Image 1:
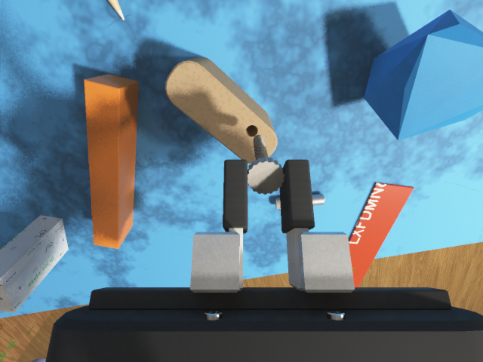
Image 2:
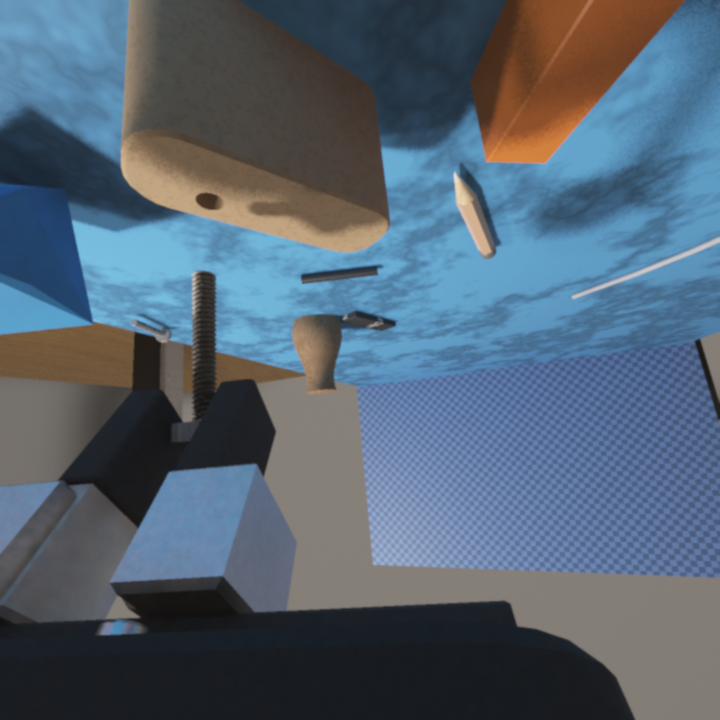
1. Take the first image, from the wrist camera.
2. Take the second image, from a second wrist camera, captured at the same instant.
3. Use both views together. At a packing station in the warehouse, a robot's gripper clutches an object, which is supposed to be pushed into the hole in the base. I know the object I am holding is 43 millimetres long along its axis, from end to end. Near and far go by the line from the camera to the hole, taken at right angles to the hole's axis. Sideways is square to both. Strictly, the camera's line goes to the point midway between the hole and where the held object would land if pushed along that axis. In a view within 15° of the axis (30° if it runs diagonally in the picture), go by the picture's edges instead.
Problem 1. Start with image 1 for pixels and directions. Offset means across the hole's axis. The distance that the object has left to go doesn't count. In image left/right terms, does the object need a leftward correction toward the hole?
Yes

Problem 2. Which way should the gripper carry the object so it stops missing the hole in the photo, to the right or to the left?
It should carry it to the left.

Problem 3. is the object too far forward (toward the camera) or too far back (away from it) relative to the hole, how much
too far forward, 1 mm

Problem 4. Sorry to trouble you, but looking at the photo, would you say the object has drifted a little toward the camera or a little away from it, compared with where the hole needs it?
toward
